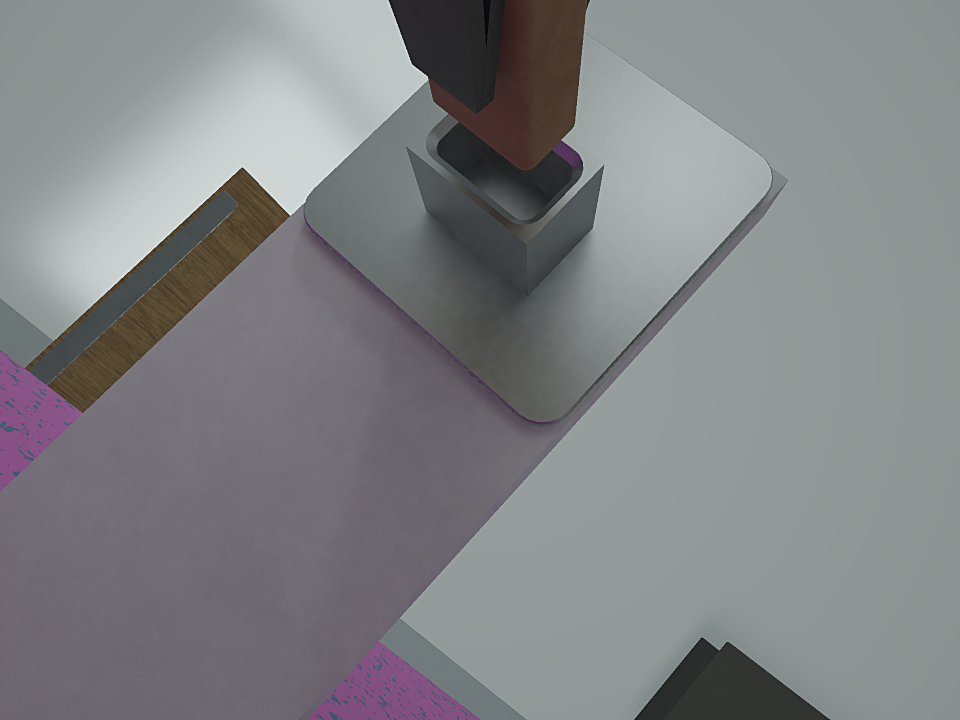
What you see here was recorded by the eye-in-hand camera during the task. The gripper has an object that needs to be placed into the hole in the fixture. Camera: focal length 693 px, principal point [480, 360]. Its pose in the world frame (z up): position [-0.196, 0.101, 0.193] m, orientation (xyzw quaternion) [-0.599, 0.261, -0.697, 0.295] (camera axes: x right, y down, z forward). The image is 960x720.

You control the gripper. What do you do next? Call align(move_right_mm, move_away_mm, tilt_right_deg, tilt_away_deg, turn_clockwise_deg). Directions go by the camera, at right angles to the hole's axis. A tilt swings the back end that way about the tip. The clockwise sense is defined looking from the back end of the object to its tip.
align(-0.5, -0.4, 0, 0, 0)

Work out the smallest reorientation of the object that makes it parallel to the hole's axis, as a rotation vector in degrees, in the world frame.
[0, 0, 0]

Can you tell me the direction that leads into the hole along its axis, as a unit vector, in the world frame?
[0.97, -0.25, 0.00]

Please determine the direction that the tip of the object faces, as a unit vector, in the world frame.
[0.97, -0.24, 0.00]
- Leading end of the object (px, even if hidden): [502, 110]
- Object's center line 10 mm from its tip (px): [500, 75]
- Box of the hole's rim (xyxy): [429, 91, 580, 221]
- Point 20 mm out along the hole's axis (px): [498, 93]
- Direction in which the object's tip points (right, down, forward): [0.07, 0.26, 0.96]
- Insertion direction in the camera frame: [0.07, 0.27, 0.96]
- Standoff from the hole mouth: 14 mm
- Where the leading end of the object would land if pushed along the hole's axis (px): [505, 152]
